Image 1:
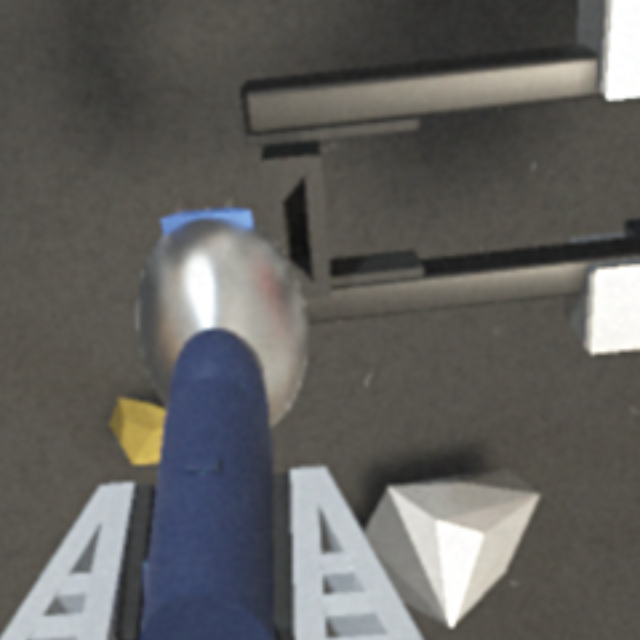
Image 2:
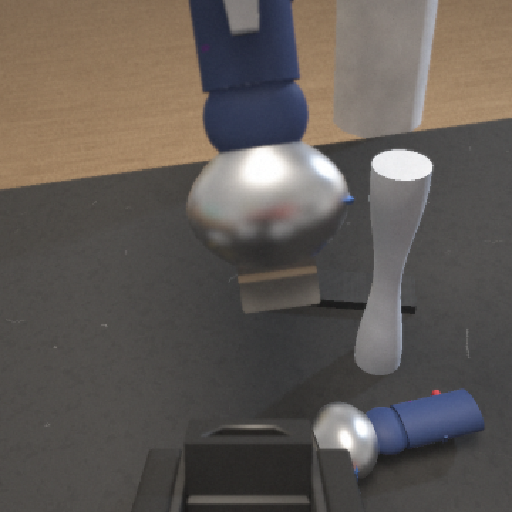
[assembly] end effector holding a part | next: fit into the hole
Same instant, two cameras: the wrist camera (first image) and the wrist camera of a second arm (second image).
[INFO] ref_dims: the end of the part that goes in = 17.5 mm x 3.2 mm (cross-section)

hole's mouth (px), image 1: x=297, y=231
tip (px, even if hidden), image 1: x=226, y=248
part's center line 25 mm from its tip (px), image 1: x=223, y=336
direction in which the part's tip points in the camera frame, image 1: [-0.03, -0.65, 0.76]
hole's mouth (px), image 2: x=248, y=430
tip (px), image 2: x=281, y=306
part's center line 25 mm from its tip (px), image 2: x=266, y=198
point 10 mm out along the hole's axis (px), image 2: x=248, y=387
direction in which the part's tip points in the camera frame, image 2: [0.14, 0.97, 0.20]
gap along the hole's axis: 25 mm
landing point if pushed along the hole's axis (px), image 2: x=280, y=407
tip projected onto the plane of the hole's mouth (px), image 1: x=233, y=196
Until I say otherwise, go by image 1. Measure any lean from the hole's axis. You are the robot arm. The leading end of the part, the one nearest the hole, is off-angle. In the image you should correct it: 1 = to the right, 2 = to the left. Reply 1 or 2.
1
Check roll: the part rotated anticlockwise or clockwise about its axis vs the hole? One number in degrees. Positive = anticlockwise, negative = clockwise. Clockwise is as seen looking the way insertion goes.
0
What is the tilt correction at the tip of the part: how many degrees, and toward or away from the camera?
8° away from the camera
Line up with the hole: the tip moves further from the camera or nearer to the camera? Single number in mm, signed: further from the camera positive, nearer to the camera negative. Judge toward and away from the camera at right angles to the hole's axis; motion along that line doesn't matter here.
6
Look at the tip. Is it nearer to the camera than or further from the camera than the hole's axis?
nearer
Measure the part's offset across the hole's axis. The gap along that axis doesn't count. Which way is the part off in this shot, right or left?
It's off to the left.
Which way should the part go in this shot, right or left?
It should go right.
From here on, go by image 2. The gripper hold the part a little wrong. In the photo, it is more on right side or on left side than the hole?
Right side
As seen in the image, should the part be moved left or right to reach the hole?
Left
